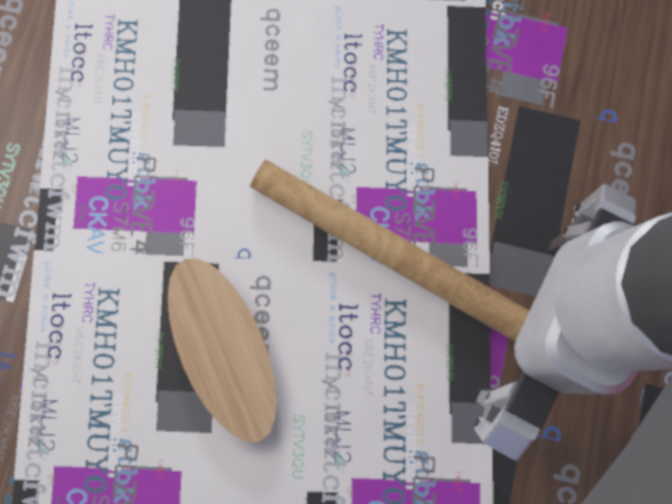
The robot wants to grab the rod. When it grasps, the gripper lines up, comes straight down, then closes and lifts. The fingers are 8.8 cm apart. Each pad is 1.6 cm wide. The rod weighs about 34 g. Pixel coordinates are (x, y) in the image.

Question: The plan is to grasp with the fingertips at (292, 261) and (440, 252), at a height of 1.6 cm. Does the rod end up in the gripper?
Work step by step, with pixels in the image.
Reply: Way in: a finger hits the rod at (442, 264).
Answer: No
